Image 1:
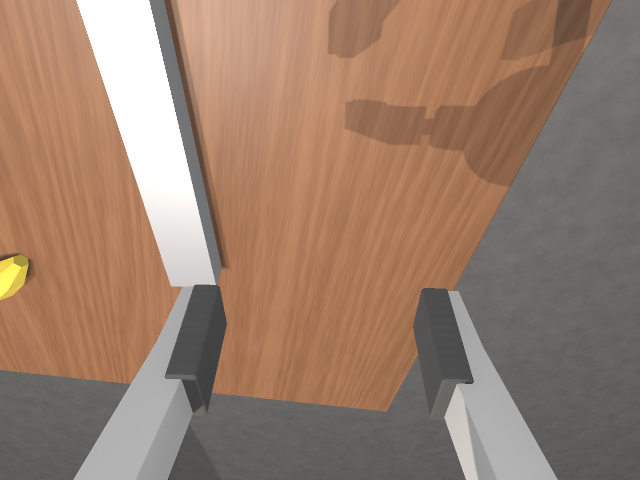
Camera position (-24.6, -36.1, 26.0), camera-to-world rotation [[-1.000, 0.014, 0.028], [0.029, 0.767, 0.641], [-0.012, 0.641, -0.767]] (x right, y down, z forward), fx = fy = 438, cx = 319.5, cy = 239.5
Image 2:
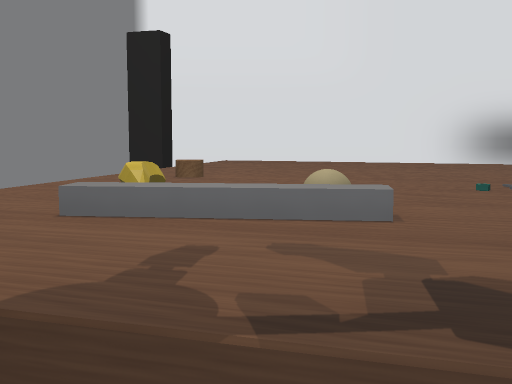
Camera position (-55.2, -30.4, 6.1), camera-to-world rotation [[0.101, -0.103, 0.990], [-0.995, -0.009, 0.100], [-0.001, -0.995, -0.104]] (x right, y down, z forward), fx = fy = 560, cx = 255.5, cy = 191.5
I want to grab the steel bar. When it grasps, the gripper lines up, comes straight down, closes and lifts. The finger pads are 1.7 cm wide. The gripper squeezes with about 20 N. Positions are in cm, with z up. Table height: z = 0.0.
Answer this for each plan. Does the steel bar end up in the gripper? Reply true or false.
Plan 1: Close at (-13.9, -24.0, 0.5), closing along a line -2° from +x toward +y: true
